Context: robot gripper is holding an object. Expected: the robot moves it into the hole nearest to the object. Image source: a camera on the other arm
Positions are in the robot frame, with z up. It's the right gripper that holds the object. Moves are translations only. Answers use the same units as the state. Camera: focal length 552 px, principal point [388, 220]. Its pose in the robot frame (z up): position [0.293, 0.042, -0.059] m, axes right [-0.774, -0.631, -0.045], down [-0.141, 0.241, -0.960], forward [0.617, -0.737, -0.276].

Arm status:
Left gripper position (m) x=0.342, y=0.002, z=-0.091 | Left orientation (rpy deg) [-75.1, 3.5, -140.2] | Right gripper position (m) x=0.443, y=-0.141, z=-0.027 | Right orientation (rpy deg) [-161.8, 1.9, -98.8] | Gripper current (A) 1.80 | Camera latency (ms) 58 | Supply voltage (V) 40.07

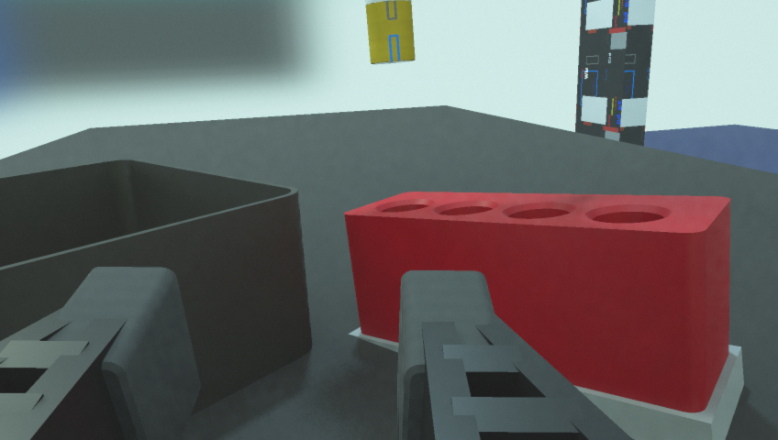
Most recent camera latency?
58 ms
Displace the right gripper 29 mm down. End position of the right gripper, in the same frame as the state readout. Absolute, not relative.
x=0.443, y=-0.141, z=-0.056
